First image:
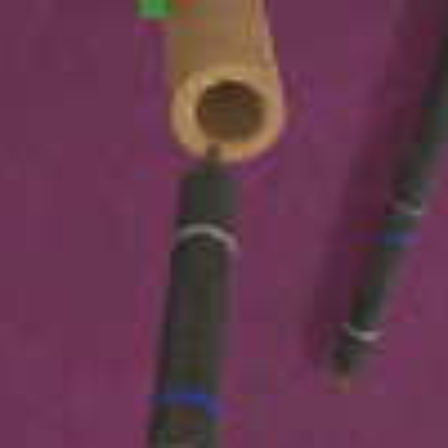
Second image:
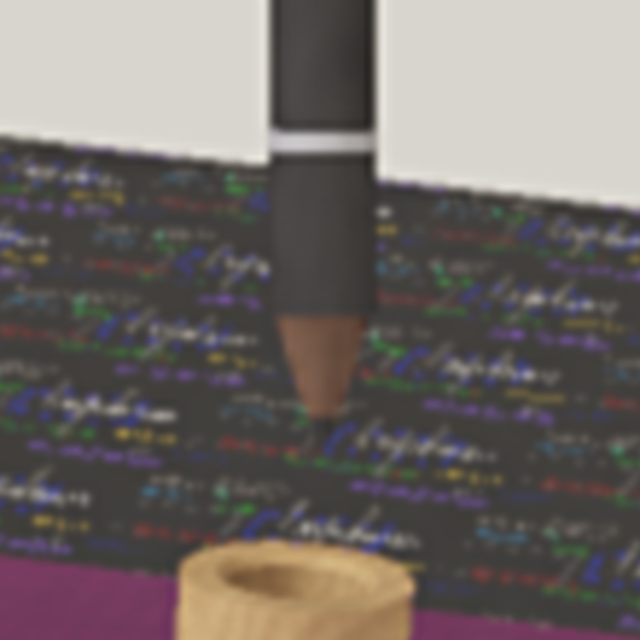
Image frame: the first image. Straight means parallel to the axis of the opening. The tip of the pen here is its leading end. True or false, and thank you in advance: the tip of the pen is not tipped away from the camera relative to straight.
True

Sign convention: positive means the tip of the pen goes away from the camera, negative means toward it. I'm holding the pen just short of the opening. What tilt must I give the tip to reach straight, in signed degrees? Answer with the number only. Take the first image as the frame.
6

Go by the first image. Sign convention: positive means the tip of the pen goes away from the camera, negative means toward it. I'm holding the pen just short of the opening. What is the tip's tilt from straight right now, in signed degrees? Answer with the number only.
-6

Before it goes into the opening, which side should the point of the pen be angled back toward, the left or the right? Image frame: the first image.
It should be angled back toward the left.

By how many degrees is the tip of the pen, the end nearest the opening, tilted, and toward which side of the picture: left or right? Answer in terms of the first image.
8° to the right

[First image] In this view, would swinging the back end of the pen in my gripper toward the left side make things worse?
Yes

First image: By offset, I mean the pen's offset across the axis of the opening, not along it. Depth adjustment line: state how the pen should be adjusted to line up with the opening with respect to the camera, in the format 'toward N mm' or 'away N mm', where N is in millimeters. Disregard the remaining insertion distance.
away 0.8 mm

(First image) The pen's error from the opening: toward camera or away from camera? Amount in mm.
Toward camera, 0.8 mm.

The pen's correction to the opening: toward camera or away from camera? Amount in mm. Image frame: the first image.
Away from camera, 0.8 mm.

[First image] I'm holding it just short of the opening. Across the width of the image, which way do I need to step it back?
To the right.

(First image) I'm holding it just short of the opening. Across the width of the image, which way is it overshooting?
To the left.

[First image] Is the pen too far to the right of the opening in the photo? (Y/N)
N
